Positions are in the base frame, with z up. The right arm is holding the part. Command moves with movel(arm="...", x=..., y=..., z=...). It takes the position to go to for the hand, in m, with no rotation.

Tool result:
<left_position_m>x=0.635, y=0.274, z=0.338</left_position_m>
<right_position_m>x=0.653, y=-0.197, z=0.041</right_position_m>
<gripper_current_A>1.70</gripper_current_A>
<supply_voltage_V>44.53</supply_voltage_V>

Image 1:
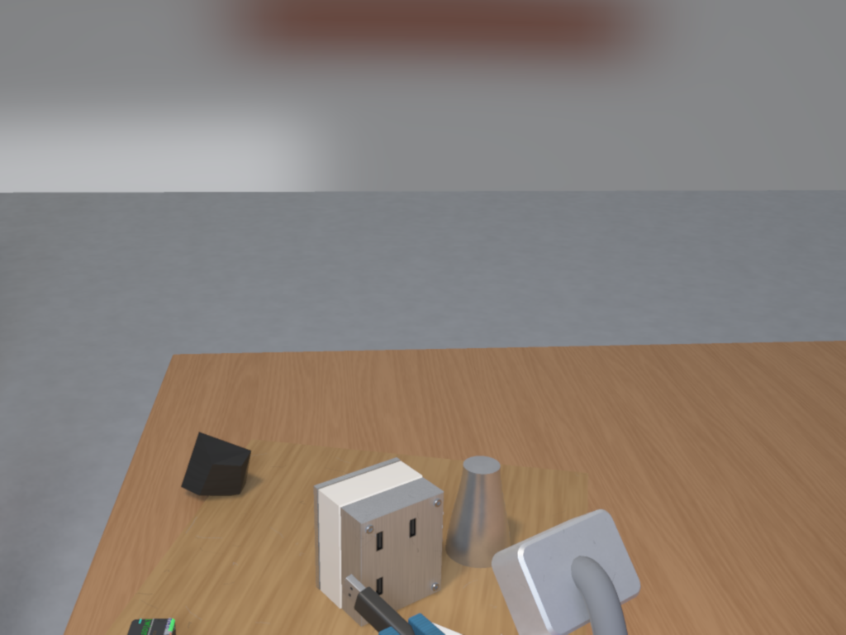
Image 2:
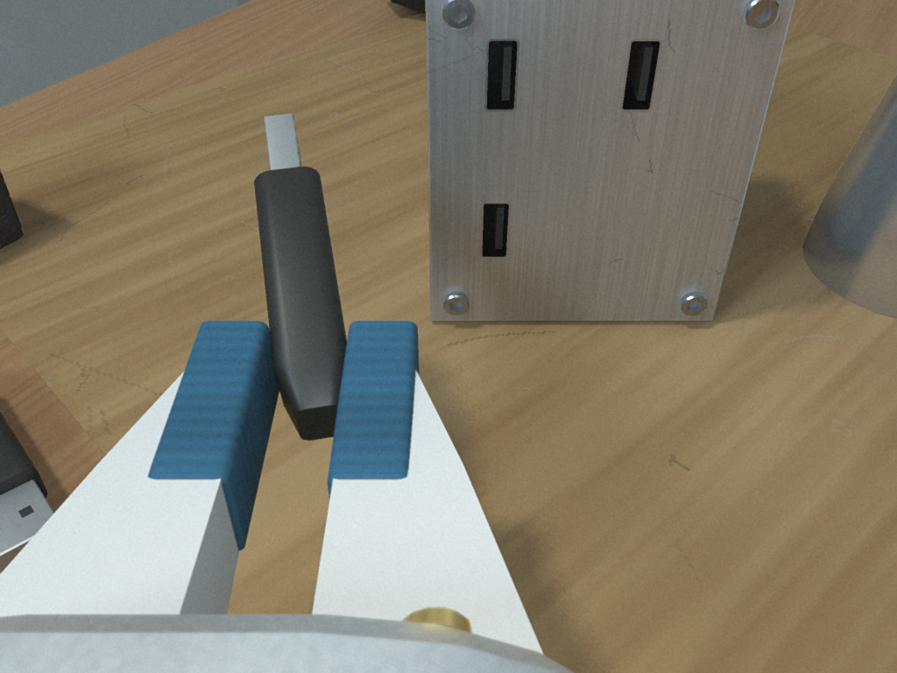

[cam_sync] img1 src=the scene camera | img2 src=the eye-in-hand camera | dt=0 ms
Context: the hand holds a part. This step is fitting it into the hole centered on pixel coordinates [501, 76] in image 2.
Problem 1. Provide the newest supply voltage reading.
44.53 V
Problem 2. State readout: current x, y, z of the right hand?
x=0.653, y=-0.197, z=0.041
